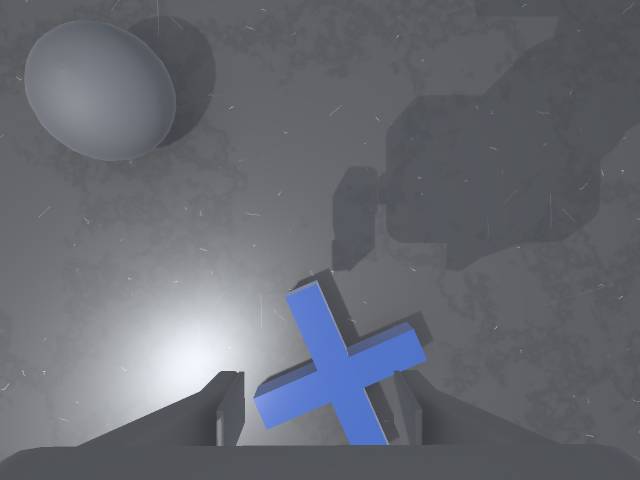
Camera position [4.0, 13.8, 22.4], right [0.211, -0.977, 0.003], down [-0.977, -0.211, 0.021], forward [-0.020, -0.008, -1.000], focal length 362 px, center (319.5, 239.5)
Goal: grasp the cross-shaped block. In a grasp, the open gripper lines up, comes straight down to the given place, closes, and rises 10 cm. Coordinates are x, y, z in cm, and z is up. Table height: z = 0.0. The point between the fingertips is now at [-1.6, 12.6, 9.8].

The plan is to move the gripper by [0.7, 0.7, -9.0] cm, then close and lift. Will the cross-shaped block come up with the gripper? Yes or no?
Yes

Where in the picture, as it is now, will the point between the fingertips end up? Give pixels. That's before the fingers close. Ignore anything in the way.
[309, 314]

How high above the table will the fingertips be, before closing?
0.8 cm

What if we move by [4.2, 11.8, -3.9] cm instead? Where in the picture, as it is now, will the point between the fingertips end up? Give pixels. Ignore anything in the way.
[85, 212]

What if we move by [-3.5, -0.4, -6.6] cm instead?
[312, 404]

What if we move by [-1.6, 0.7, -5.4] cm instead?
[299, 375]

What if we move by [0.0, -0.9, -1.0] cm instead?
[343, 389]
